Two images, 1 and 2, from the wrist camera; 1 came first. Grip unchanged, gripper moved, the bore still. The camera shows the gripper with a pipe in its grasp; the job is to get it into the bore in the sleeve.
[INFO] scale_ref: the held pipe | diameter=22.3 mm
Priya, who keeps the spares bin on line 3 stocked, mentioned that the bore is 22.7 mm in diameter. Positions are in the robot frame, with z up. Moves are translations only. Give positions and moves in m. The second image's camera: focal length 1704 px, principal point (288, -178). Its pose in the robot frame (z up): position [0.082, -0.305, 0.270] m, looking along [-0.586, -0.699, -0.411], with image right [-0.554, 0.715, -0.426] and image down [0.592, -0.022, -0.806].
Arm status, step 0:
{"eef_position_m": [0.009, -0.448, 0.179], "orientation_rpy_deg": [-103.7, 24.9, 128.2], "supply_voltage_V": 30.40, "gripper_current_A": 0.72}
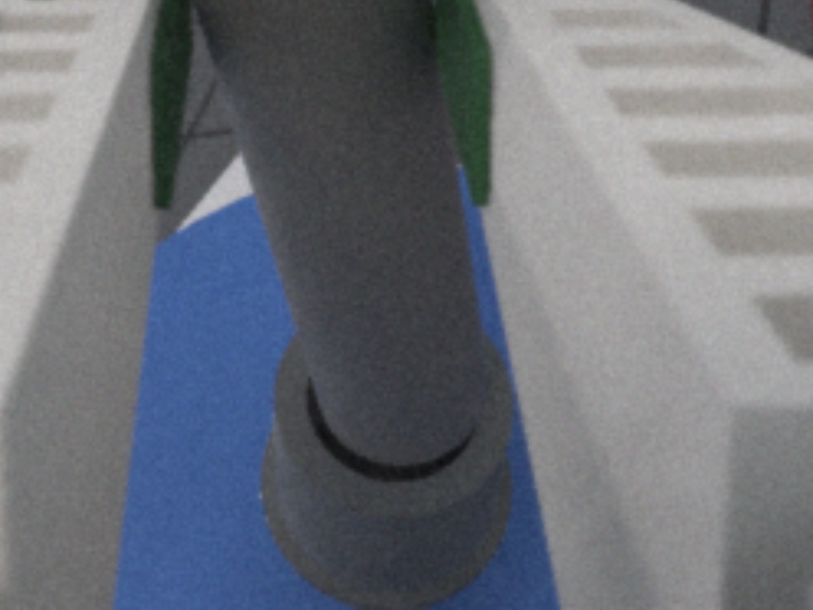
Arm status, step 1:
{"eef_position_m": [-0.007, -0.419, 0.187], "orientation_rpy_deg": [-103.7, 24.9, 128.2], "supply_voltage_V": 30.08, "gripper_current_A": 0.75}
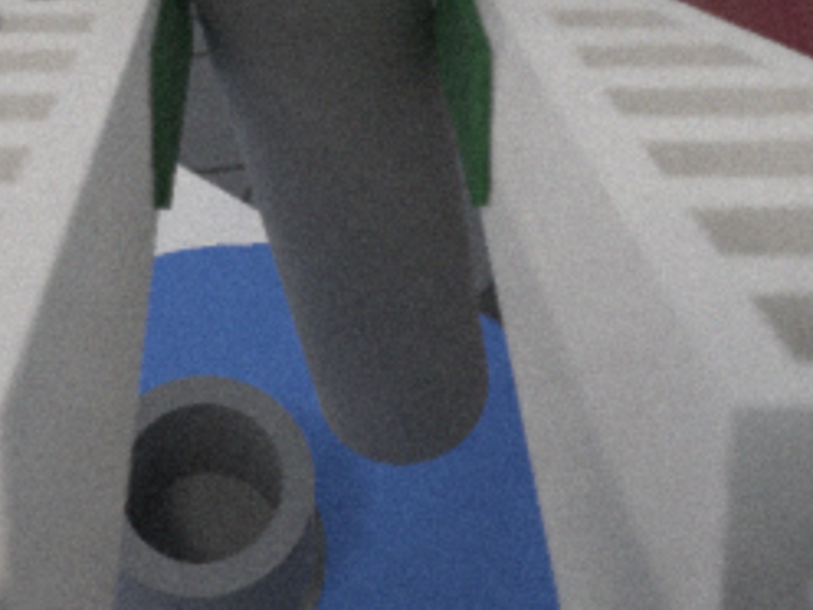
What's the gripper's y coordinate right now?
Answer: -0.419
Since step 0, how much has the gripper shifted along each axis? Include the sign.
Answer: [-0.016, 0.029, 0.008]
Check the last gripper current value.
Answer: 0.75 A
